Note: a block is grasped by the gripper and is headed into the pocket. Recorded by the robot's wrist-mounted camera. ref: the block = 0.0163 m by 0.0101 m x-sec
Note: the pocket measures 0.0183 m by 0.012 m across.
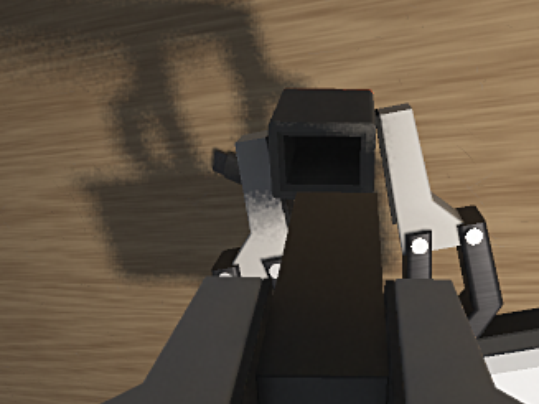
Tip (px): [337, 215]
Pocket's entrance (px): [322, 162]
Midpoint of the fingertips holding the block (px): [328, 321]
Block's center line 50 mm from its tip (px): [326, 356]
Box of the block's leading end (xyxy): [296, 191, 377, 237]
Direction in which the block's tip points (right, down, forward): [0.00, -0.53, 0.85]
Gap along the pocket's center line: 26.3 mm
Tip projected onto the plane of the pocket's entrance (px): [340, 171]

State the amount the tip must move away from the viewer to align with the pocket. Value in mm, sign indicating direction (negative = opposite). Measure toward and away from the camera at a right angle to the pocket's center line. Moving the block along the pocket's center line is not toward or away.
-1.7

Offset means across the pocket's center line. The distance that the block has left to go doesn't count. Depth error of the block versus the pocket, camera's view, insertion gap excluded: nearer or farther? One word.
farther

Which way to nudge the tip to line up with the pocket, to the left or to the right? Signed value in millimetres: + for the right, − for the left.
-4.5

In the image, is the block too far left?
No

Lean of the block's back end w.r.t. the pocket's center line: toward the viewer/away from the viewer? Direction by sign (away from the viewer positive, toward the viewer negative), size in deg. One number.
0
